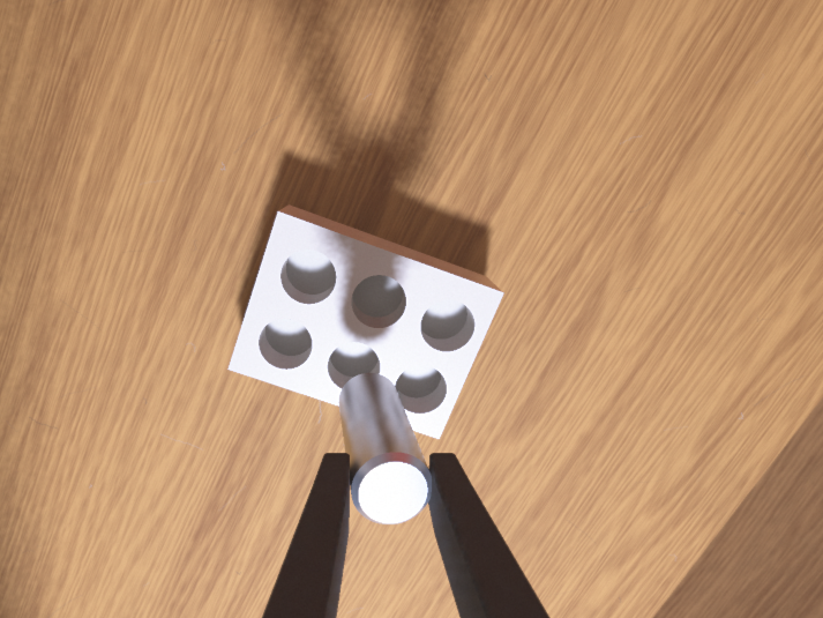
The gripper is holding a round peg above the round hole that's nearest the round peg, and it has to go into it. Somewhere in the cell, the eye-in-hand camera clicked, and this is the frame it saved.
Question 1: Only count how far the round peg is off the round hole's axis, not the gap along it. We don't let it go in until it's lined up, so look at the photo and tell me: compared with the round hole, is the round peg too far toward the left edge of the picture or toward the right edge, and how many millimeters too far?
Toward the right edge, 6 mm

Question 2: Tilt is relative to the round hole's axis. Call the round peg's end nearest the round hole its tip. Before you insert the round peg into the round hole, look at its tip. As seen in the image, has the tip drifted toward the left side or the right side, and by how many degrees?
The left side, 6 degrees
